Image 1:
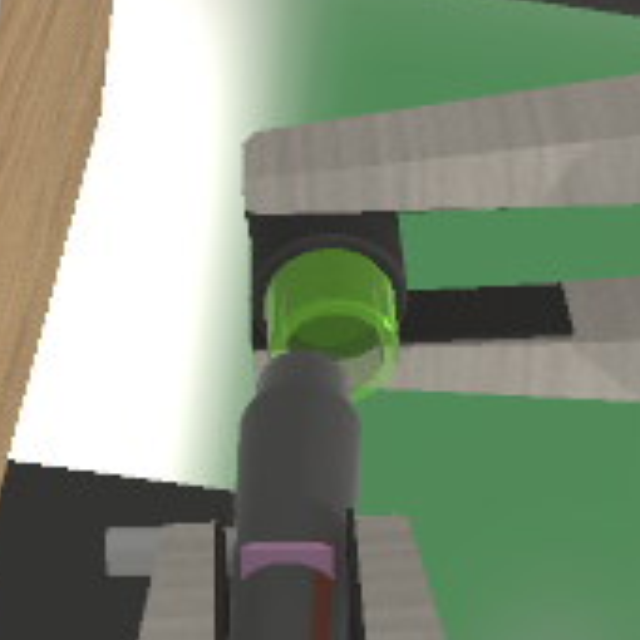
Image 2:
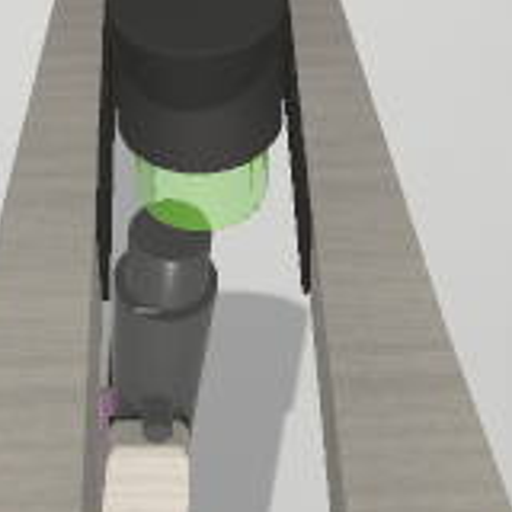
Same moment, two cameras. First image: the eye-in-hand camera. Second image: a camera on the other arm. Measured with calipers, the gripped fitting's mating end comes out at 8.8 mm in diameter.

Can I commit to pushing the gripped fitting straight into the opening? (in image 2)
No. Tilt the gripped fitting's rear end 5.4° to the right and 4.0° nearer to the camera, pivoting on its tip. Shift the gripped fitting 3.4 mm to the right and 3.3 mm nearer to the camera. Then guide it straight in.
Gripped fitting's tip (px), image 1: (303, 387)
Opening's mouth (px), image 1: (333, 354)
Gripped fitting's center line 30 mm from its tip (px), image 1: (290, 584)
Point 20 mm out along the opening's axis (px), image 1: (343, 486)
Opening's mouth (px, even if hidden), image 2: (202, 185)
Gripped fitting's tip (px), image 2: (170, 229)
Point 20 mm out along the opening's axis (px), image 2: (206, 321)
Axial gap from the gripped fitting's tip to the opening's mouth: 9.4 mm
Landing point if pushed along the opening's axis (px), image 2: (167, 163)
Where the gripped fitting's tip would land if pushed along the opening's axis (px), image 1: (299, 327)
